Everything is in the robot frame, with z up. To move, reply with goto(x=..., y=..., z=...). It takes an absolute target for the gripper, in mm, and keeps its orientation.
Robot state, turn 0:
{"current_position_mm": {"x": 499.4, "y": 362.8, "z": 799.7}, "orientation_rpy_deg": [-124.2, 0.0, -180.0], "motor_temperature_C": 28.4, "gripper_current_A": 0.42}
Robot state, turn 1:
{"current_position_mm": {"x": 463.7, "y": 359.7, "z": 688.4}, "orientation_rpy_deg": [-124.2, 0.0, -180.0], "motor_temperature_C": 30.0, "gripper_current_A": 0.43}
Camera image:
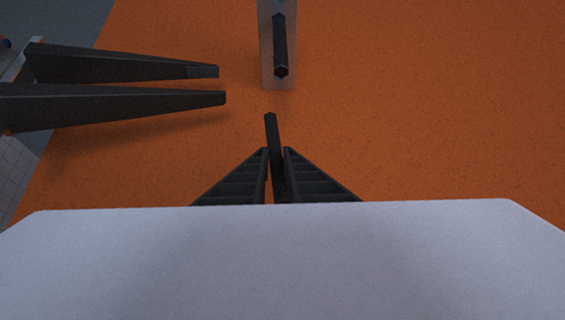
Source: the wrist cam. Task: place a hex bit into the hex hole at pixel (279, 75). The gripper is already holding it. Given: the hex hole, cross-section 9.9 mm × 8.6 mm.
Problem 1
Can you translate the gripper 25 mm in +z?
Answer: goto(x=463.7, y=359.7, z=713.4)
